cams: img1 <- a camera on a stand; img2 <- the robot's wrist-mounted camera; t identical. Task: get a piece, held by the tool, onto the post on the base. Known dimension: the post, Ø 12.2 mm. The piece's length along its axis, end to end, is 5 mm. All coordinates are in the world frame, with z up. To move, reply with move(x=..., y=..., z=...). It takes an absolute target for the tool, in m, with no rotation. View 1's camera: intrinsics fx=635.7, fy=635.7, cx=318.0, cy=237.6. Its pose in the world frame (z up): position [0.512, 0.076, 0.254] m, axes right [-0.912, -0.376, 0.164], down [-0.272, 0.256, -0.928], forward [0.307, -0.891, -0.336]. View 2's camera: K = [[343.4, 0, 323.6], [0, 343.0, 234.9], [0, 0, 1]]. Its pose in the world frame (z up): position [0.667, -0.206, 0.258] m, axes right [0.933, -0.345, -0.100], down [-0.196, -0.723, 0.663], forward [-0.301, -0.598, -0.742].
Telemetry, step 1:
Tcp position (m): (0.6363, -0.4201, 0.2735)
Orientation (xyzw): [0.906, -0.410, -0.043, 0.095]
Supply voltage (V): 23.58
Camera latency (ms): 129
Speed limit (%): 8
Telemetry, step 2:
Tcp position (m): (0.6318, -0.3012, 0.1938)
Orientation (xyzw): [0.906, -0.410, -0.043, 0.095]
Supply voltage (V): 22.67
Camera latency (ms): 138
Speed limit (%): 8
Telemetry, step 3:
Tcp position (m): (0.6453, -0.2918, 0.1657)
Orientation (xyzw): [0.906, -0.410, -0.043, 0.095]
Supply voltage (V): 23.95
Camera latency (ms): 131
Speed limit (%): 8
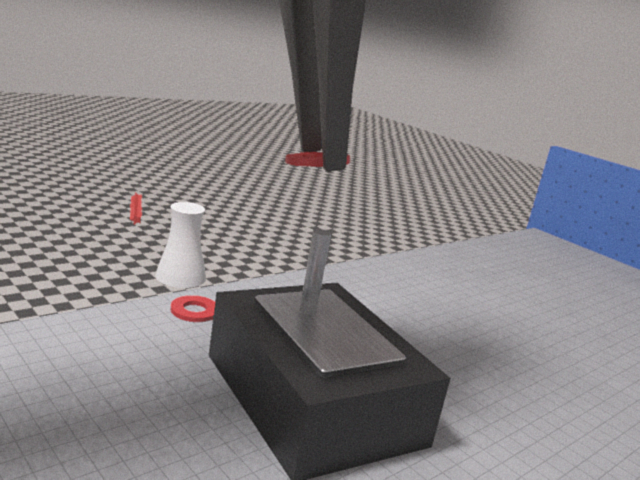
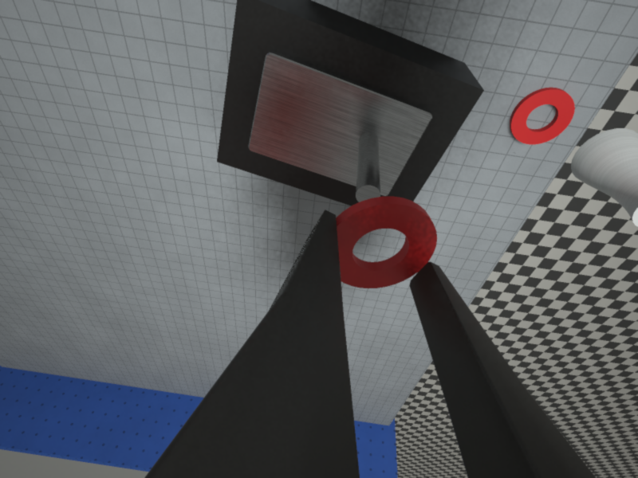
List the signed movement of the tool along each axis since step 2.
(0.0135, 0.0094, -0.0281)
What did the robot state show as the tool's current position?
(0.6453, -0.2918, 0.1657)
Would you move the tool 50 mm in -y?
move(x=0.6453, y=-0.3418, z=0.1657)
